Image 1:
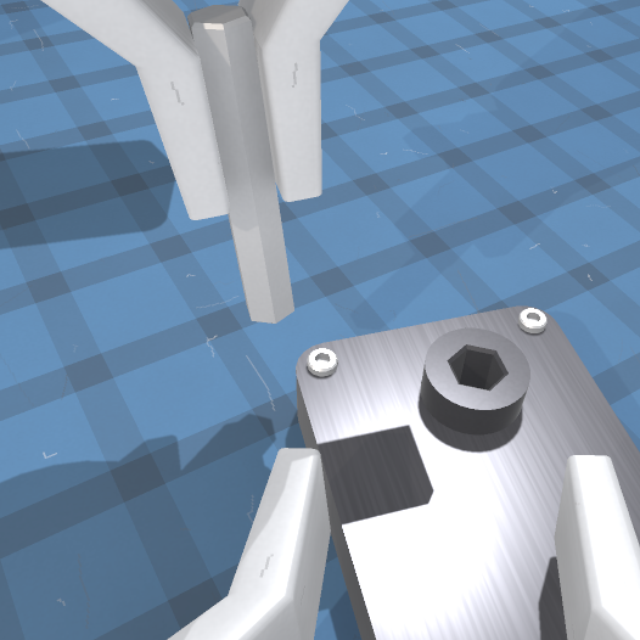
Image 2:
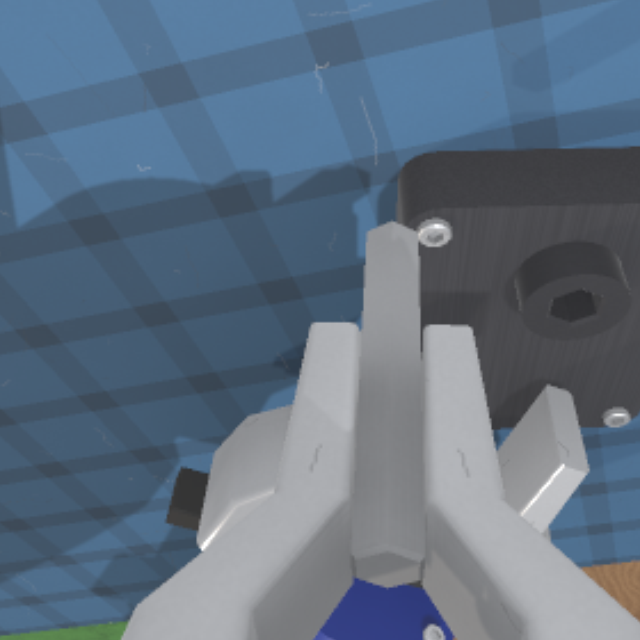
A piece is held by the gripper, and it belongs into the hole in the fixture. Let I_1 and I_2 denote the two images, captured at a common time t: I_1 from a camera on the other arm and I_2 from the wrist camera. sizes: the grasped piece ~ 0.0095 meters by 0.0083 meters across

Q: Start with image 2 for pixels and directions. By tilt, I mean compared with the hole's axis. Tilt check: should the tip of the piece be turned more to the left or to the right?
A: left

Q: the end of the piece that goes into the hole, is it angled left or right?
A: right

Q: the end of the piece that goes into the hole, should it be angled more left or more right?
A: left

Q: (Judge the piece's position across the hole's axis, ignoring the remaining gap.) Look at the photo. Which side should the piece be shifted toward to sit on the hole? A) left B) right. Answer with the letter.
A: B

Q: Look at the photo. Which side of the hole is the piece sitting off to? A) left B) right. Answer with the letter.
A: A

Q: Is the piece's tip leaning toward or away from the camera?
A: It's leaning away from the camera.

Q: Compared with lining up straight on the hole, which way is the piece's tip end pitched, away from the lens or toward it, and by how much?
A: Away from the lens, 7°

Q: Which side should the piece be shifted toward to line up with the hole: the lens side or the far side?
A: the far side

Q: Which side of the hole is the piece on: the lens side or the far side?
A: the lens side

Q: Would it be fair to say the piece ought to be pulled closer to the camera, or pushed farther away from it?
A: pushed
